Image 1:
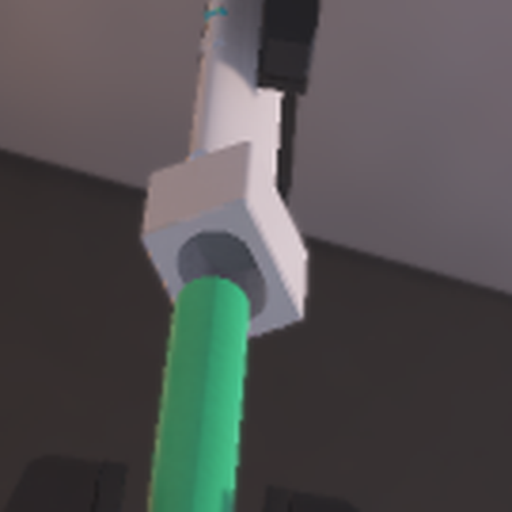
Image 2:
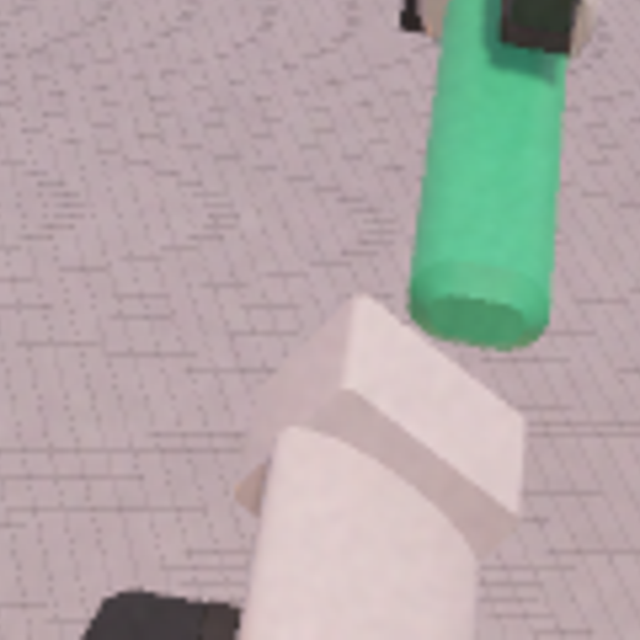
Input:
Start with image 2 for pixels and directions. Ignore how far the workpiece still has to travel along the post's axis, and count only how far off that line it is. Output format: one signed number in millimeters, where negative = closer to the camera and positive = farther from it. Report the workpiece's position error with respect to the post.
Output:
-1.2
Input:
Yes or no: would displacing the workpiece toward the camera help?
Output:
No
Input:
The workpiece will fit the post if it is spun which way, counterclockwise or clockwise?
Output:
counterclockwise
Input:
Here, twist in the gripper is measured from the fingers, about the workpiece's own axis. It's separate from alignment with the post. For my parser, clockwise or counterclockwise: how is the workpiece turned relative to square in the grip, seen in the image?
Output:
clockwise
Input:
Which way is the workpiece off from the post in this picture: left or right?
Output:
left
